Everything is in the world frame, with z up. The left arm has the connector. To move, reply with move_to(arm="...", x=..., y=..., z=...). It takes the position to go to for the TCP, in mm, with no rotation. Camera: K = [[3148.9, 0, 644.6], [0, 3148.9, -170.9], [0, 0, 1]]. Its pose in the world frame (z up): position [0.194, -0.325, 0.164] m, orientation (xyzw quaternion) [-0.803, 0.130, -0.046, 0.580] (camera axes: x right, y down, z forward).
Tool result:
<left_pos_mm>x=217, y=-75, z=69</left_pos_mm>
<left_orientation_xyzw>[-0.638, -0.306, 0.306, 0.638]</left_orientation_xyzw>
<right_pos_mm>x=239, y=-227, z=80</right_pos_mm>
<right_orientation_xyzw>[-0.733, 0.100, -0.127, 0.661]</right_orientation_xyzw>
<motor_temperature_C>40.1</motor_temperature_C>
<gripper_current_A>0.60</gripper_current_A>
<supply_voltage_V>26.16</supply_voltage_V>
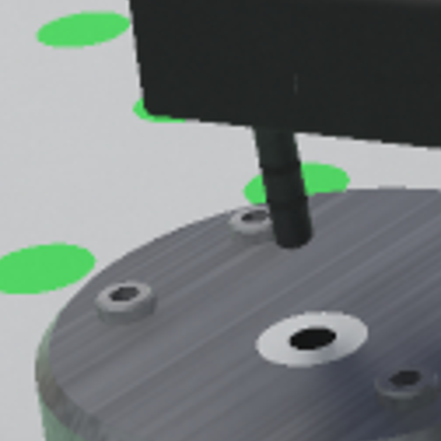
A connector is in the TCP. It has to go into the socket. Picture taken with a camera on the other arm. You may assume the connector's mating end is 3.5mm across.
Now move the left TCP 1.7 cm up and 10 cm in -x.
move_to(arm="left", x=117, y=-75, z=86)
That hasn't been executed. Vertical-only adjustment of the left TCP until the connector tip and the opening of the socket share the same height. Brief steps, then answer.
Now at x=217, y=-75, z=69
Move by x=0, y=0, z=-9
x: 217 + 0 = 217
y: -75 + 0 = -75
z: 69 - 9 = 60
Answer: move_to(arm="left", x=217, y=-75, z=60)
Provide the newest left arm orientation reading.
[-0.638, -0.306, 0.306, 0.638]
